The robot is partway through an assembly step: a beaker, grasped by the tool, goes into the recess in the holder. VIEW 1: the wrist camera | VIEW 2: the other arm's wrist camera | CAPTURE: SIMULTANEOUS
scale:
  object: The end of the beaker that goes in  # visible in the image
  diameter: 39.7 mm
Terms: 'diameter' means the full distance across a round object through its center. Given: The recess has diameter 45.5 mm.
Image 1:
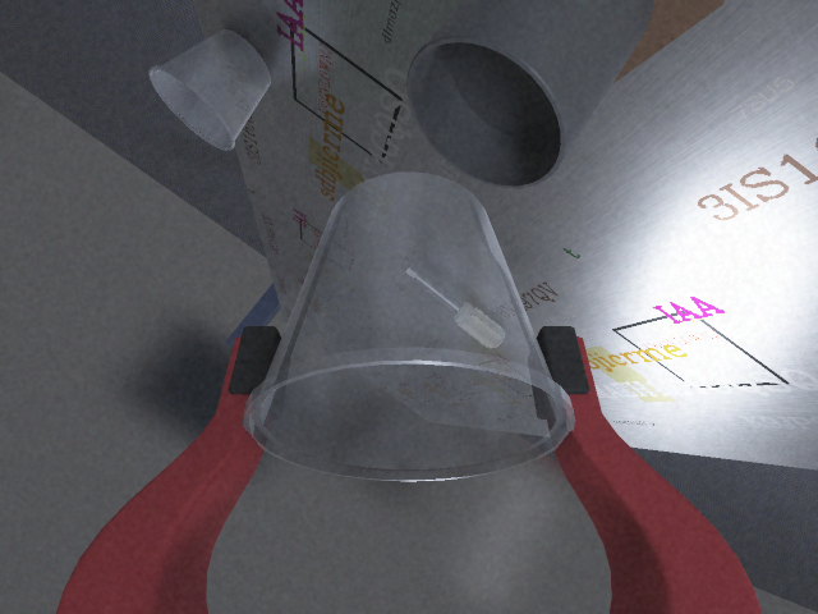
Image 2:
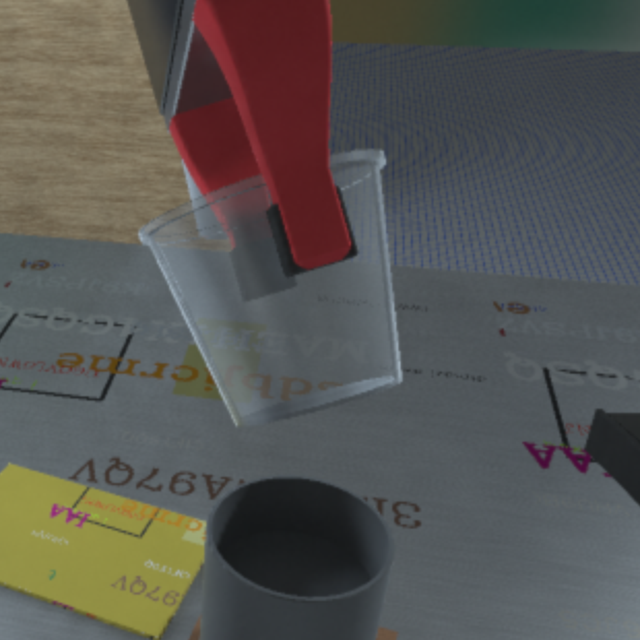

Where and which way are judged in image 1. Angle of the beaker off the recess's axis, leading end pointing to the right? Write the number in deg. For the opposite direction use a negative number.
-25
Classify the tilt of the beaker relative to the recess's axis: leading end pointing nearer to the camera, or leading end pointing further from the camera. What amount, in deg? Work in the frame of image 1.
27° further
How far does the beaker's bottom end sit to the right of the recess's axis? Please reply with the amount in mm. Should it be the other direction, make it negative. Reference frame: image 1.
2.3
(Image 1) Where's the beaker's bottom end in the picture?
[409, 237]
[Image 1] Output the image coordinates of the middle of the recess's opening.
[481, 123]
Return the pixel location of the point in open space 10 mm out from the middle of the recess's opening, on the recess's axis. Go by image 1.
[462, 149]
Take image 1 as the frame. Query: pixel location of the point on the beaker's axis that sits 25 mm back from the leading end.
[409, 321]
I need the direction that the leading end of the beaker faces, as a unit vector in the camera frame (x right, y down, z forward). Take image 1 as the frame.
[0.00, -0.81, 0.58]
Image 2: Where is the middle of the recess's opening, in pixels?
[298, 532]
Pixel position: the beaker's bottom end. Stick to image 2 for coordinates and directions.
[317, 402]
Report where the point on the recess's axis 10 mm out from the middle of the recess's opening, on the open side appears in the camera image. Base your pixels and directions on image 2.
[302, 503]
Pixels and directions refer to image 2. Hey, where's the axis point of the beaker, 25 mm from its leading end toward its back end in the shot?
[288, 301]
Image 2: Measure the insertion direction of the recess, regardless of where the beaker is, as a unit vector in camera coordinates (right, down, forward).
[0.03, 0.82, 0.57]
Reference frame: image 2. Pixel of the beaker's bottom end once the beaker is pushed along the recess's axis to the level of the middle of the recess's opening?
[300, 526]
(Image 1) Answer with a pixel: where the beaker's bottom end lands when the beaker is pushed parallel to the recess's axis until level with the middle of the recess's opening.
[487, 128]
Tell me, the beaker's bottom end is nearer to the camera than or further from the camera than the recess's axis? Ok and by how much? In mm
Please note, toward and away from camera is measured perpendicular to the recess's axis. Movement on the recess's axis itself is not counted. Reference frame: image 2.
2.3 mm further
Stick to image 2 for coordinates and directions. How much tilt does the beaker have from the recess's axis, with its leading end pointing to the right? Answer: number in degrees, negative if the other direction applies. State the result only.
23
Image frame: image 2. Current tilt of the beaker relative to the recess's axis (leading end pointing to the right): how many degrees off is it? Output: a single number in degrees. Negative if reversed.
23
